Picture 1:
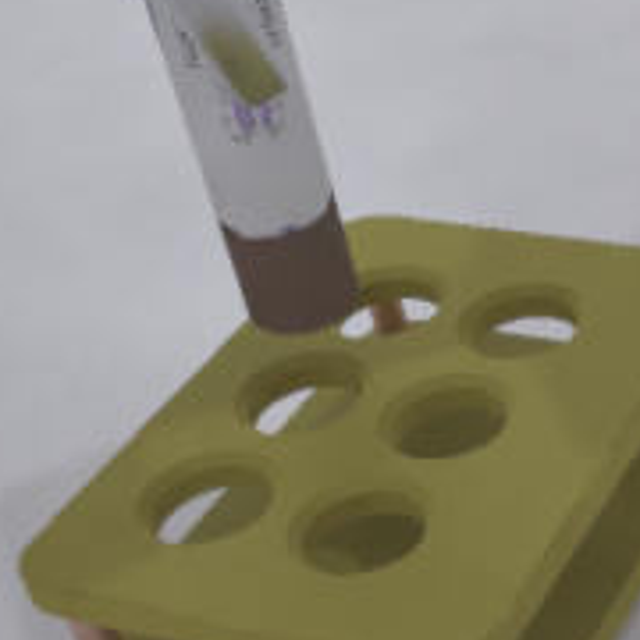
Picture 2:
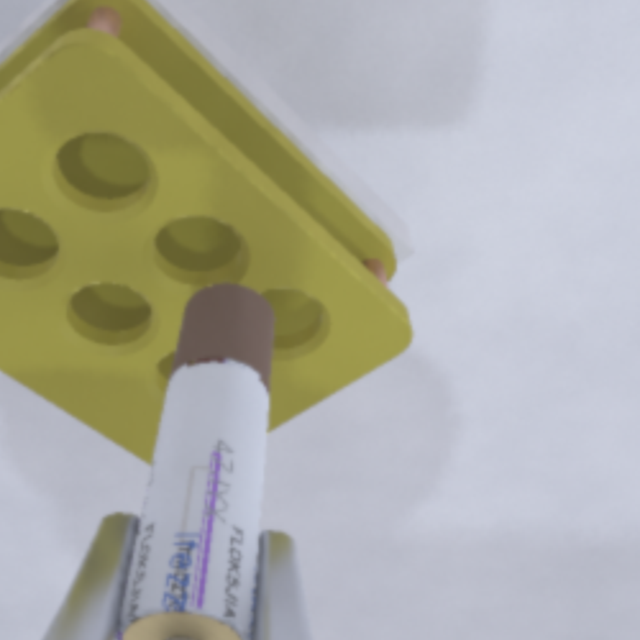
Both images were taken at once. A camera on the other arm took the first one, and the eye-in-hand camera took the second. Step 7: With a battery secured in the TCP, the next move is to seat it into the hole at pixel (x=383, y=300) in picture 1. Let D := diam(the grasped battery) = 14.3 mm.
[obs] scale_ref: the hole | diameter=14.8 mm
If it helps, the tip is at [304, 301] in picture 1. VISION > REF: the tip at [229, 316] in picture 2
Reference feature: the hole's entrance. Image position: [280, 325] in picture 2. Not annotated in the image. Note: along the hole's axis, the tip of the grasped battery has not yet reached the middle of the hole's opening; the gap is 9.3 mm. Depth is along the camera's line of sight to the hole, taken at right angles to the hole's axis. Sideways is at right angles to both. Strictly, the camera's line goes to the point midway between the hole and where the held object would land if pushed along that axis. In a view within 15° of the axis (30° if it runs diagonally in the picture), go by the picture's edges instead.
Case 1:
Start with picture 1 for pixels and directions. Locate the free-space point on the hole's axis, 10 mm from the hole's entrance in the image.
[367, 239]
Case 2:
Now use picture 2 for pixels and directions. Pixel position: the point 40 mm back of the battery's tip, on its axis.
[195, 557]
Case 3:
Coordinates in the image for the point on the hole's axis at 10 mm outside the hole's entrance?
[282, 369]
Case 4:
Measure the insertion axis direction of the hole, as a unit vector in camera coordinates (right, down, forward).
[-0.04, -0.55, 0.83]
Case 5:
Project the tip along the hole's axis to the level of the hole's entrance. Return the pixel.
[230, 276]
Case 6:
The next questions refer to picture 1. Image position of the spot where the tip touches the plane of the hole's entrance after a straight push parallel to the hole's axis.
[321, 359]
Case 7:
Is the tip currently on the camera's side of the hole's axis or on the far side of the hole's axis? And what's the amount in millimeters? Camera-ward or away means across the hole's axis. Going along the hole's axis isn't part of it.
camera's side, 10 mm
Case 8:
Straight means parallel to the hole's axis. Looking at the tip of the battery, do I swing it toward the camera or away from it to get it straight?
Toward
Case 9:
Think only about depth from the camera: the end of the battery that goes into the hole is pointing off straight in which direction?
Away from the camera
